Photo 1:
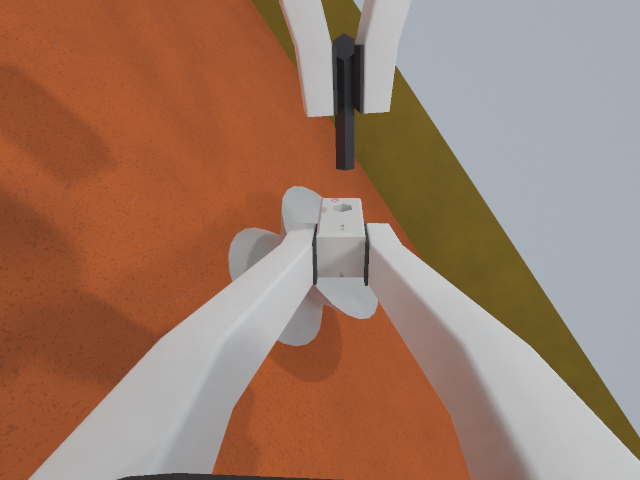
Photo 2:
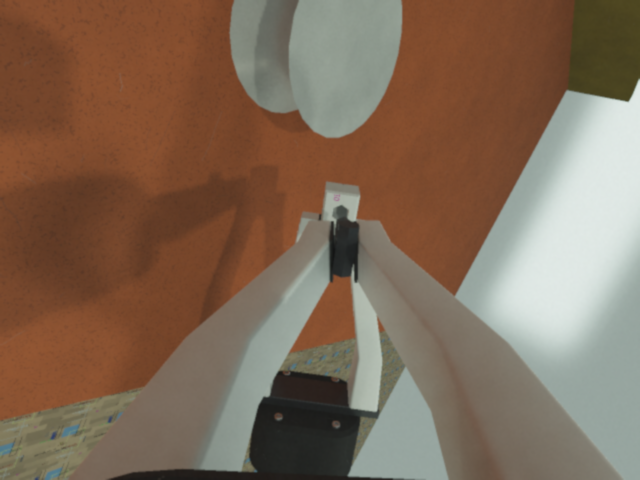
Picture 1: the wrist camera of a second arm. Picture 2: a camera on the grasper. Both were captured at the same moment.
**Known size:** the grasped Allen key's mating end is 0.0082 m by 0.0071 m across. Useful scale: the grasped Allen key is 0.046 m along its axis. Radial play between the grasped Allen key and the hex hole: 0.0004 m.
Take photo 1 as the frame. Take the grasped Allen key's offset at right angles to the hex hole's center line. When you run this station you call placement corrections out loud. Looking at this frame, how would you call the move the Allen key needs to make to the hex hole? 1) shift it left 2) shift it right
1

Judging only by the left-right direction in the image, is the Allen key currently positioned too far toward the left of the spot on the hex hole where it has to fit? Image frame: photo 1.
No
